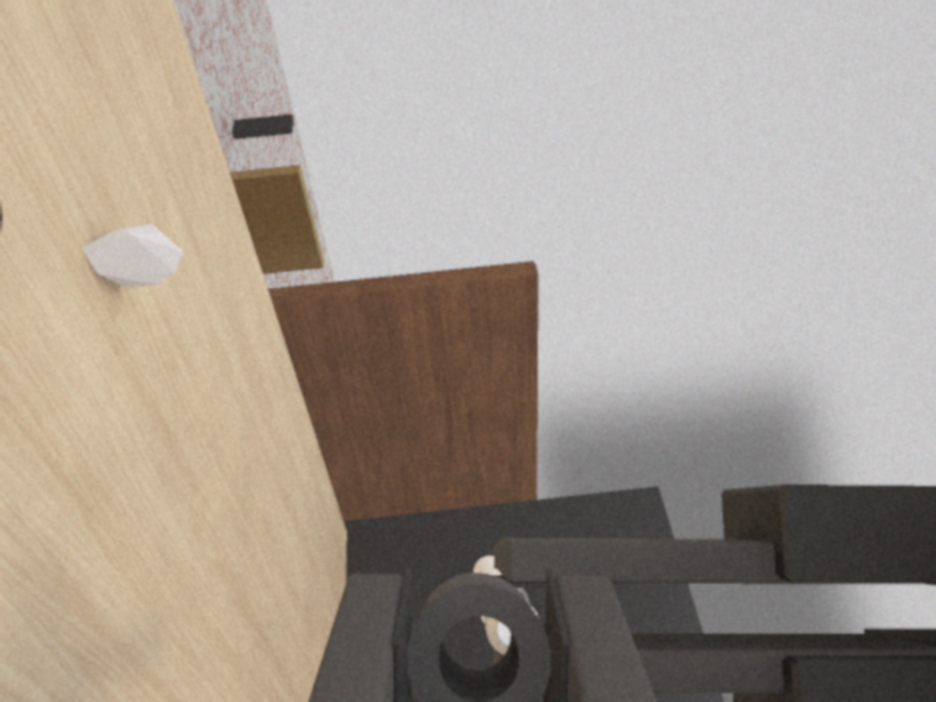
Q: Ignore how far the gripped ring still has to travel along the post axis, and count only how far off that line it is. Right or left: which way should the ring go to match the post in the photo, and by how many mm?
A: Right, 6.4 mm

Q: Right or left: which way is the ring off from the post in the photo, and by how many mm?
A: Left, 6.4 mm

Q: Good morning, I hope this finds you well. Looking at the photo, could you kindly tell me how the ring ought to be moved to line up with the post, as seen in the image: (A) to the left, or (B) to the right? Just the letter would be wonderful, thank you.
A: B
